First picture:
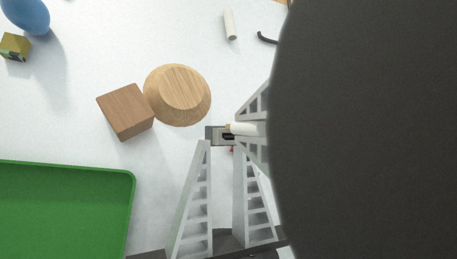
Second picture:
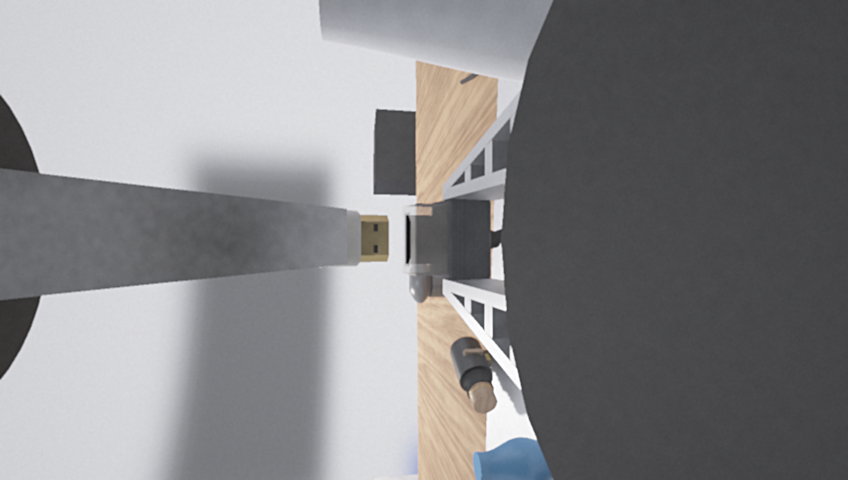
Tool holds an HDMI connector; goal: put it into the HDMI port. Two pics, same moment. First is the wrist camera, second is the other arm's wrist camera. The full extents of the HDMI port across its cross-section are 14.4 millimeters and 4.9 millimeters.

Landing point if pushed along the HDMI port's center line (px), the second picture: (402, 238)
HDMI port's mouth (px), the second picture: (408, 239)
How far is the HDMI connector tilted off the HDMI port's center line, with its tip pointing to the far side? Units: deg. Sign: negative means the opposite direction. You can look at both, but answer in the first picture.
0
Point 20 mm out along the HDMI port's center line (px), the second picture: (339, 239)
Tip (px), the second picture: (387, 238)
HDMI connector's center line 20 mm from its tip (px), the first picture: (251, 128)
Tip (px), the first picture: (235, 127)
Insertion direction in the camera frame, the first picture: [-0.38, 0.00, 0.93]
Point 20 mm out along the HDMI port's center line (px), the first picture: (246, 137)
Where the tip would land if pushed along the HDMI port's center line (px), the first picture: (233, 127)
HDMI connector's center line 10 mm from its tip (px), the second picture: (354, 238)
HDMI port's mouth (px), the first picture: (232, 136)
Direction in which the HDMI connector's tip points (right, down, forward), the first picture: [-0.38, -0.02, 0.93]
